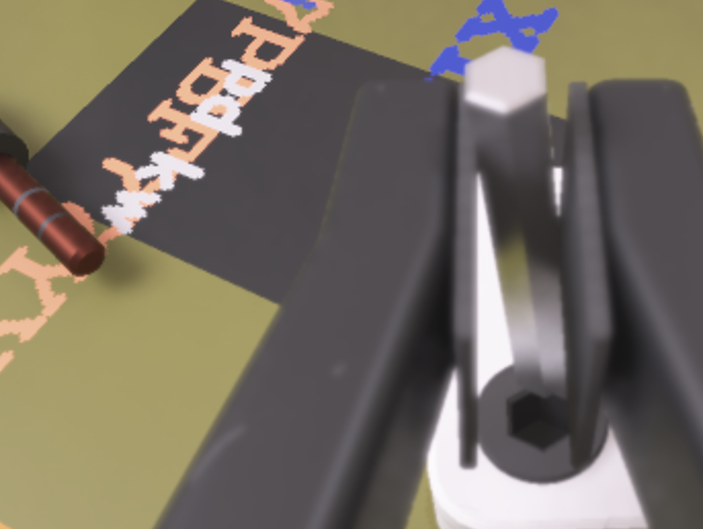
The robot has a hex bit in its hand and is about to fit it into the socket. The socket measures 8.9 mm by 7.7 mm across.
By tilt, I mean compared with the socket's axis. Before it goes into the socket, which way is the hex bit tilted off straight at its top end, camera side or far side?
Camera side
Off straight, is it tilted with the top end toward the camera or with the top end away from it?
Top toward
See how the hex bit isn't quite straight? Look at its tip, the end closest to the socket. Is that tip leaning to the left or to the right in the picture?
Right
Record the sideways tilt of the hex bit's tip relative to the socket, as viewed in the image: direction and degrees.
Right, 4°
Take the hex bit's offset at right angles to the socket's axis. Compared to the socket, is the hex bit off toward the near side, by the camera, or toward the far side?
Toward the far side, 3 mm.
